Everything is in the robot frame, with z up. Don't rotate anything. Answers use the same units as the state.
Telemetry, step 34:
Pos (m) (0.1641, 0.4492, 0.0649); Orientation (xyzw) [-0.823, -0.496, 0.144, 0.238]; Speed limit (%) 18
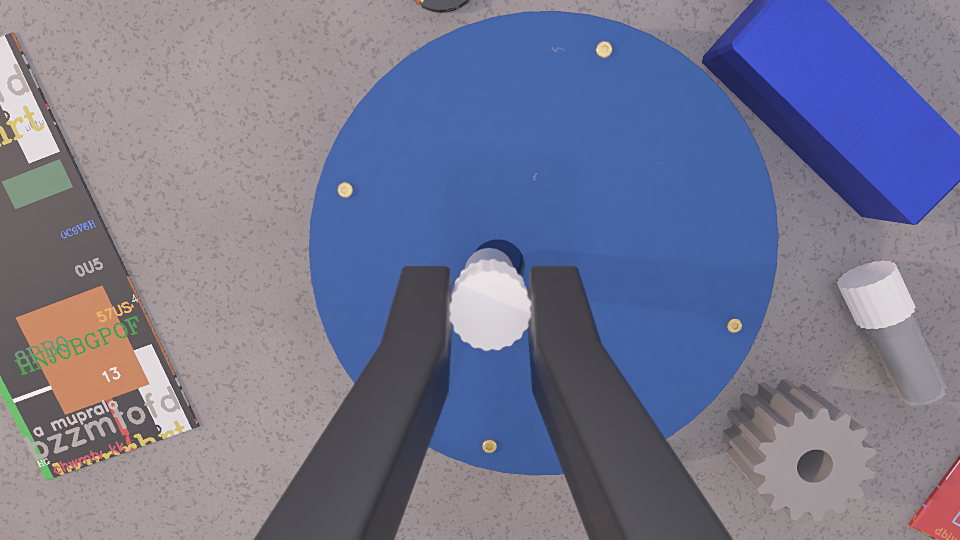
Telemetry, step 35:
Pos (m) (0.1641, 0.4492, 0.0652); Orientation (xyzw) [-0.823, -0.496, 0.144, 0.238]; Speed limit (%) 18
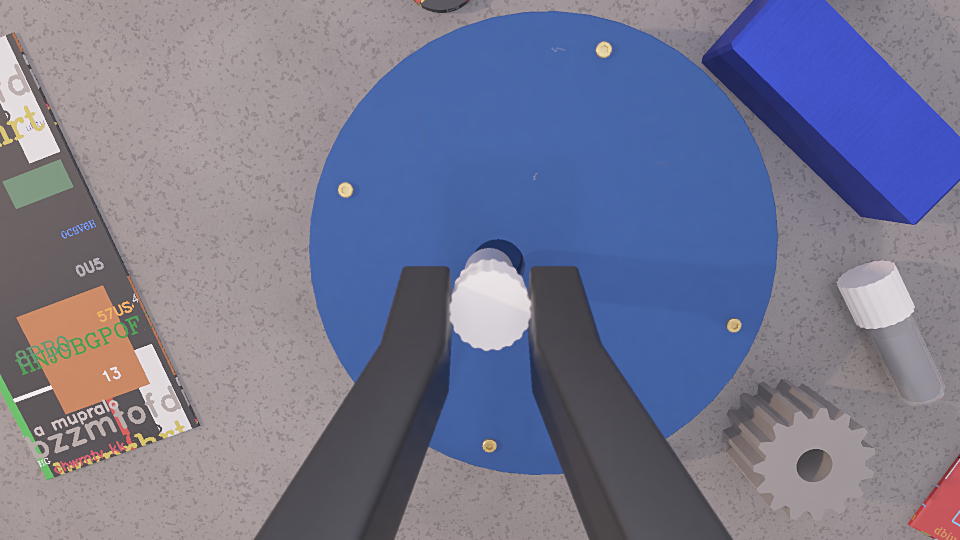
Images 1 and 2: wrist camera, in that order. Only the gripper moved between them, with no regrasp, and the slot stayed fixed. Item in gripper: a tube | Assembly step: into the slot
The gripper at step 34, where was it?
(0.1641, 0.4492, 0.0649)
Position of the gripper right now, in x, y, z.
(0.1641, 0.4492, 0.0652)
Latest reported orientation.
[-0.823, -0.496, 0.144, 0.238]
